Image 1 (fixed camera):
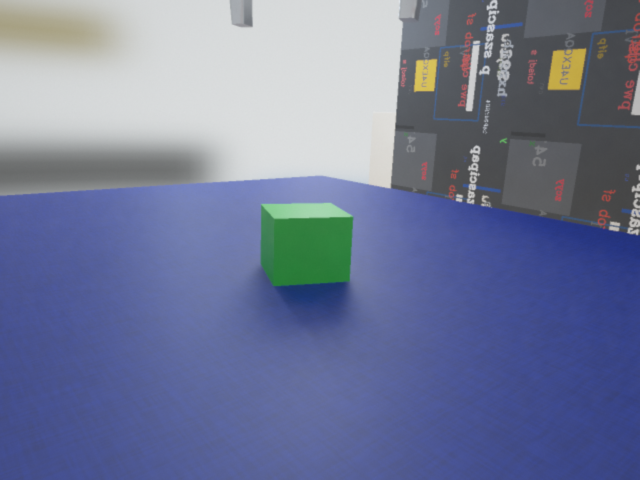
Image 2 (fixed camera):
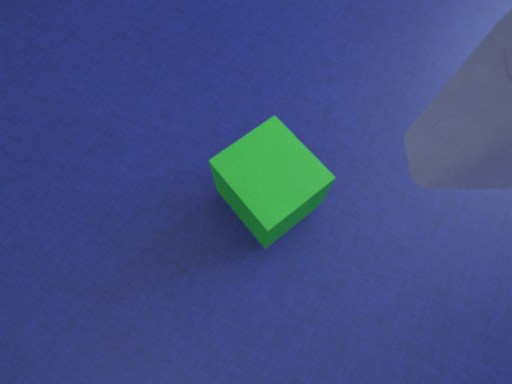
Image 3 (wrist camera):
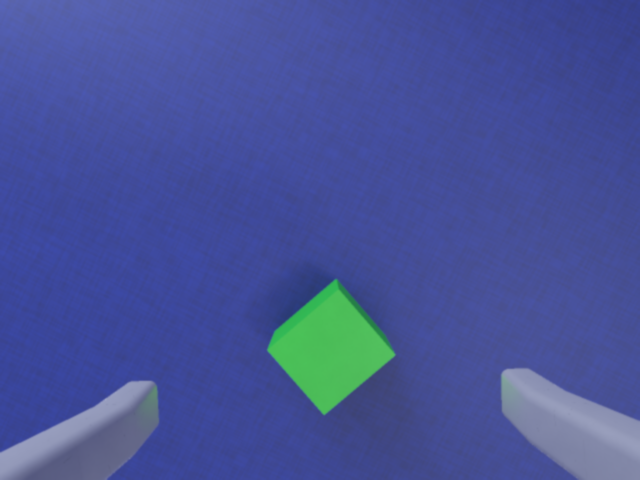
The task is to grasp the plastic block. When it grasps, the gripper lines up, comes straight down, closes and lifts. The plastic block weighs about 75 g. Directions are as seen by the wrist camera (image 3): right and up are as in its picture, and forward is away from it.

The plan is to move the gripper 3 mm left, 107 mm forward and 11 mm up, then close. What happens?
The fingers miss it, and close on air.
